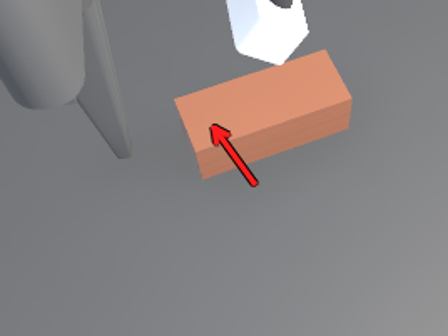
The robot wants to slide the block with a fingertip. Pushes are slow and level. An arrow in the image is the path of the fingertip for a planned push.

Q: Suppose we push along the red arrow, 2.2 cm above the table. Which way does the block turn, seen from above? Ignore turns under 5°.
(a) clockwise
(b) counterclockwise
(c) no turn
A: a
